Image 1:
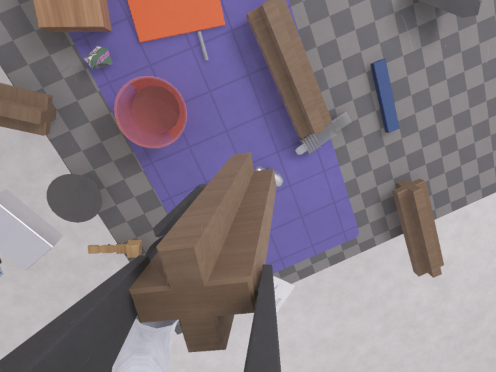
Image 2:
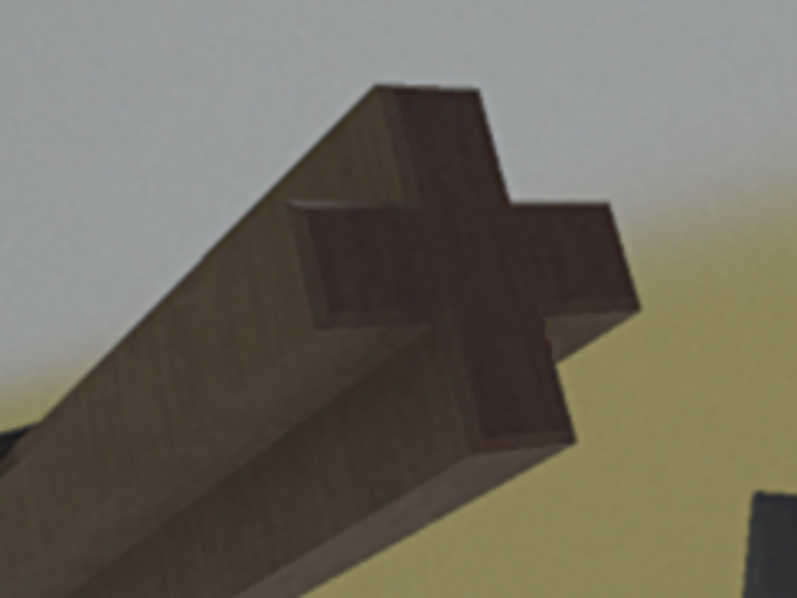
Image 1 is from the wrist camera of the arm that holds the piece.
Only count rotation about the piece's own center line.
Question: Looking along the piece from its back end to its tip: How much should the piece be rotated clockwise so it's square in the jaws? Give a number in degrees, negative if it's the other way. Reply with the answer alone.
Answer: 12.0
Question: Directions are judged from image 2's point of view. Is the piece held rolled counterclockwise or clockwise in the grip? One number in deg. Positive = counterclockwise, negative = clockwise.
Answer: -12.0
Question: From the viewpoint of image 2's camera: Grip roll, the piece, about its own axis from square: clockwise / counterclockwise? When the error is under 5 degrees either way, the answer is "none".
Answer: Clockwise
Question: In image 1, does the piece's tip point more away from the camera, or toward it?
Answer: Away
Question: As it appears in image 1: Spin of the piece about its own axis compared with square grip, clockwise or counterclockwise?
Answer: Counterclockwise
